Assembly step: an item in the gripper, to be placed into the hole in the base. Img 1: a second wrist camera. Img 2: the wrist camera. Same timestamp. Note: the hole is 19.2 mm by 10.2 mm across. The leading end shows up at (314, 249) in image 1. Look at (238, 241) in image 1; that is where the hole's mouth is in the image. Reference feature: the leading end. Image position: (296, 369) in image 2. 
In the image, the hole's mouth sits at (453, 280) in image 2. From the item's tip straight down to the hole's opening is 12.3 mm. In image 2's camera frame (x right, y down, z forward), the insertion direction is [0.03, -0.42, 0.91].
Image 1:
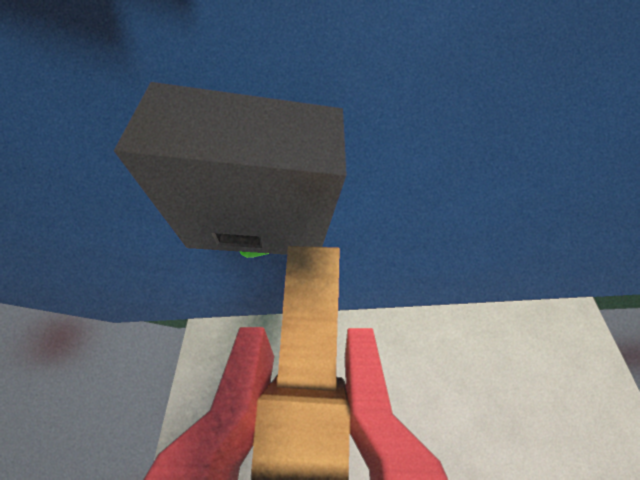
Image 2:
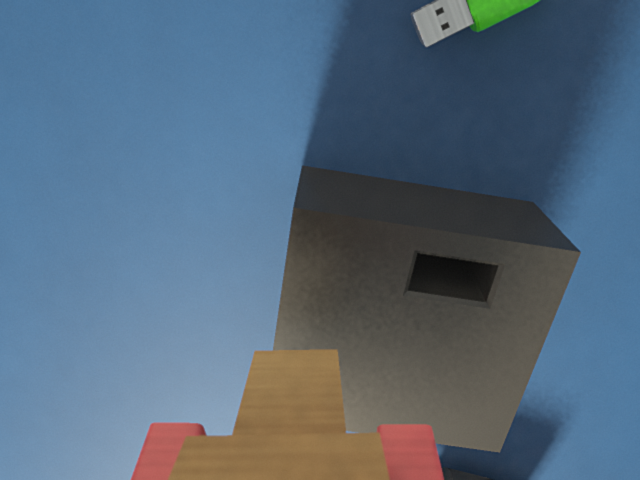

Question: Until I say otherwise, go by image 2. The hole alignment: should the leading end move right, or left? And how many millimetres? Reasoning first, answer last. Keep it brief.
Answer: Leading end at (296, 369), hole at (453, 280)
Gap along the axis ≈ 12.3 mm
Pushed straight in, it lands at (300, 337)
Its miss has a component of 158.8 px left
Scale that way ≈ 4.17 px/mm
Offset = 158.8 / 4.17 = 38.1 mm
=> right, 38.1 mm

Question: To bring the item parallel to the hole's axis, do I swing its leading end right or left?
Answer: right

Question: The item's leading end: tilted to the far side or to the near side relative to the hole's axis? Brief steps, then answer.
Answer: If it were straight, the item would be seen about 39° from end-on
It's seen about 26° from end-on
Its tail end leans 39 - 26 = 13° to the near side, so its leading end points to the far side
=> far side

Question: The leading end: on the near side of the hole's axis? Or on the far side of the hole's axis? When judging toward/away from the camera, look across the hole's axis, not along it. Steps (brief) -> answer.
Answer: Image 2: leading end at (296, 369), hole at (453, 280)
Image 1: leading end at (314, 249), hole at (238, 241)
Let g be the gap along the axis, d the offset away from image 2's camera, and s the offset to the right in image 2
s ≈ -38.1 mm
In image 2 it looks 6.5 mm out along the axis: 0.52 g + 0.82 d + 0.24 s = 6.5
In image 1 it looks -1.4 mm out along the axis: 0.9 g - 0.38 d + 0.21 s = -1.4
Solving: g = 12.1 mm, d = 11.4 mm
=> far side

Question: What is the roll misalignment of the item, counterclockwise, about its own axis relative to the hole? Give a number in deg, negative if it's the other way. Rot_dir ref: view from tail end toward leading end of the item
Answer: +10
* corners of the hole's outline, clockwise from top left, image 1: (214, 234), (258, 237), (260, 247), (219, 244)
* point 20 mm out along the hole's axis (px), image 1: (230, 282)
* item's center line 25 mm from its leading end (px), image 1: (310, 318)
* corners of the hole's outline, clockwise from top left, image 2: (417, 254), (500, 267), (487, 304), (407, 292)
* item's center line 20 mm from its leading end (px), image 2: (293, 415)
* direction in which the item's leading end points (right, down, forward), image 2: [-0.01, -0.20, 0.98]
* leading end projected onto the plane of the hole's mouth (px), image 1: (314, 221)

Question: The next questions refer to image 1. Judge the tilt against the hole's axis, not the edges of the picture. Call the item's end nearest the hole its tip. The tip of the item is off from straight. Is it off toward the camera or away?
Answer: toward
